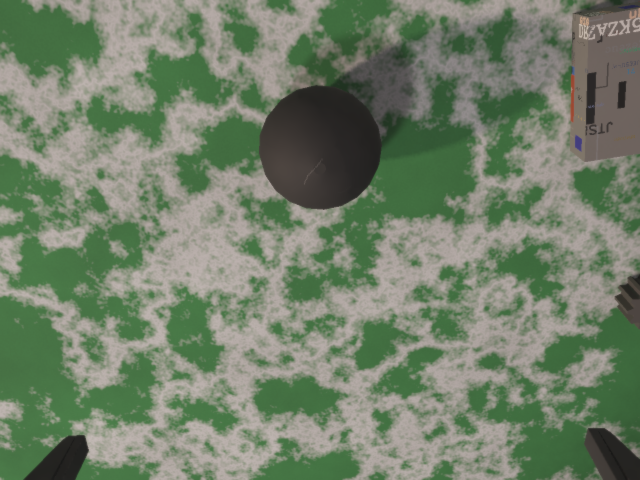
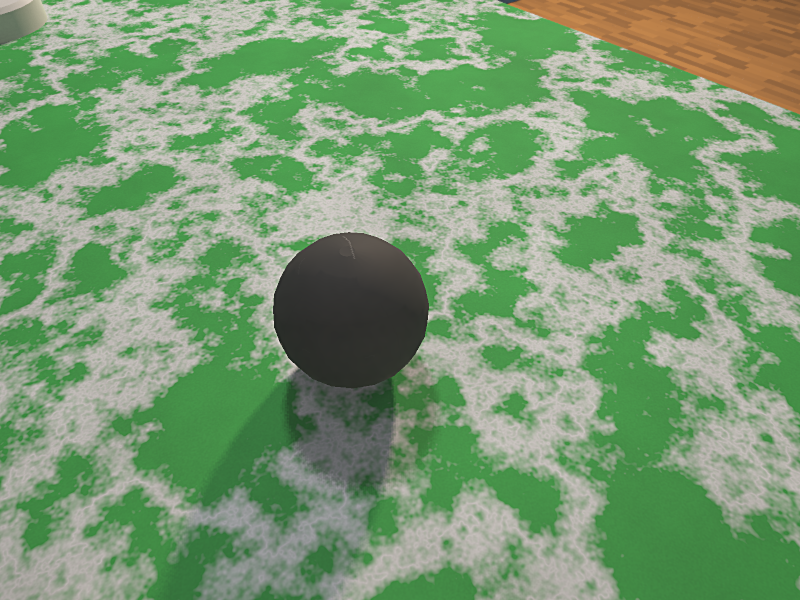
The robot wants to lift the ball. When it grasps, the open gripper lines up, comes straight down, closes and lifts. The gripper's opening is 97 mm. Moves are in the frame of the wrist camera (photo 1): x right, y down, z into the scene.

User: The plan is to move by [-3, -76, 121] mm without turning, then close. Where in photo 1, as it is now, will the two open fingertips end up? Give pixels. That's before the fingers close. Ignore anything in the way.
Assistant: [200, 149] and [440, 143]

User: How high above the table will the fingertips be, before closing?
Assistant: 23 mm

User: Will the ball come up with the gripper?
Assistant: Yes
